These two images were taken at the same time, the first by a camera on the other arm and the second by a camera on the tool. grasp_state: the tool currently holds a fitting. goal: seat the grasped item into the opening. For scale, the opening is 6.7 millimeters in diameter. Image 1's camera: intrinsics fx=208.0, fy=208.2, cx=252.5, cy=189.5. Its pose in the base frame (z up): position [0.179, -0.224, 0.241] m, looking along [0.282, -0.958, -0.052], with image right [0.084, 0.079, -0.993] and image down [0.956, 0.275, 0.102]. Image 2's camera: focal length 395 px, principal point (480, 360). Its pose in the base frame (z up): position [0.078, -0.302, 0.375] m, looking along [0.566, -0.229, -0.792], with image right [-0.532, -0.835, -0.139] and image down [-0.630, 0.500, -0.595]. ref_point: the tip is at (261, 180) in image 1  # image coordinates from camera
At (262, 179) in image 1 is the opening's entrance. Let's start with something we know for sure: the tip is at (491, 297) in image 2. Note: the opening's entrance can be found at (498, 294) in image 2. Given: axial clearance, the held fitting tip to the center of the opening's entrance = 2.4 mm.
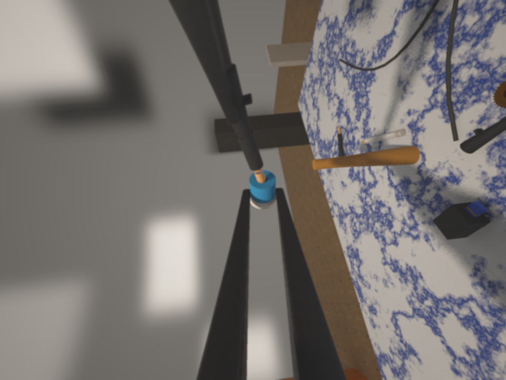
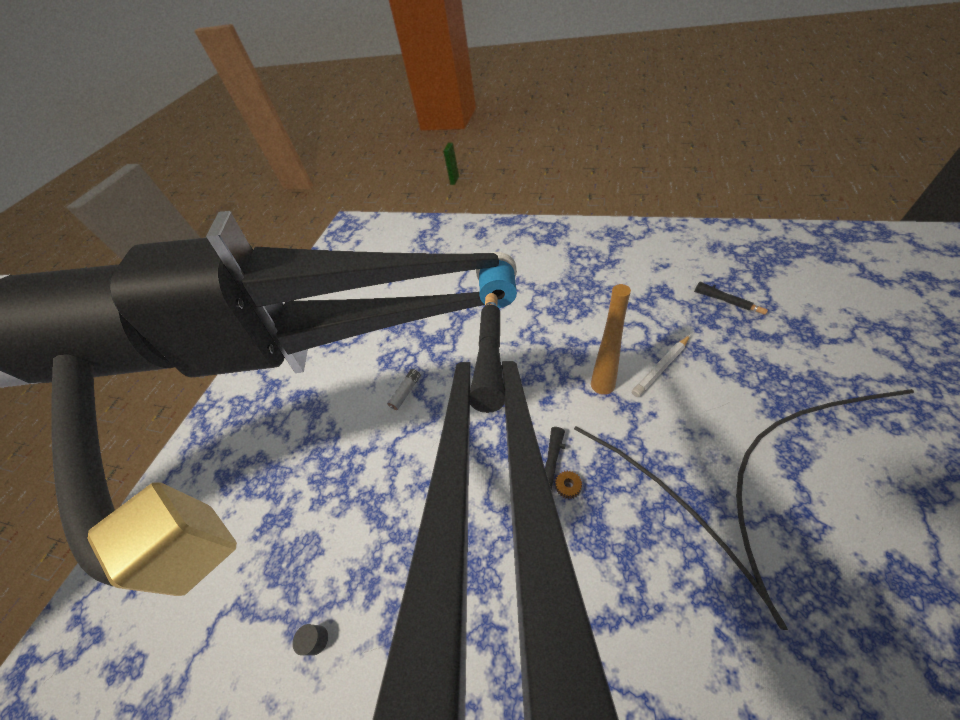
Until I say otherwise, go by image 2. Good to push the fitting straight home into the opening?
Not yet. Swing the fitting's back end 3° right and 12° away from the camera, pivoting on its tip. Shift the fitting 4 mm right and 1 mm away from the camera. Then push it straight in.
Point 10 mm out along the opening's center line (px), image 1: (262, 169)
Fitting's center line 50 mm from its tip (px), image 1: (240, 123)
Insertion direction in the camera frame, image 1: [0.06, 0.68, 0.74]
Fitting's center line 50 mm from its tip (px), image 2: (488, 354)
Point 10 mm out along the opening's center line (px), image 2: (499, 307)
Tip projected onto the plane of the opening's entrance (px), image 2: (491, 294)
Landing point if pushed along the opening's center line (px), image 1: (261, 182)
